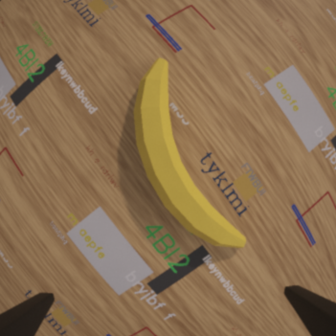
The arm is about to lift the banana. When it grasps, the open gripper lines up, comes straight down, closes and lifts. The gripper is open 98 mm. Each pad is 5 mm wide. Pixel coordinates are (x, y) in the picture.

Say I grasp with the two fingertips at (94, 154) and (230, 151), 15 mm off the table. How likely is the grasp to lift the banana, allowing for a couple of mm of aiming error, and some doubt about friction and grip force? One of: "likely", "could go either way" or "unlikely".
could go either way
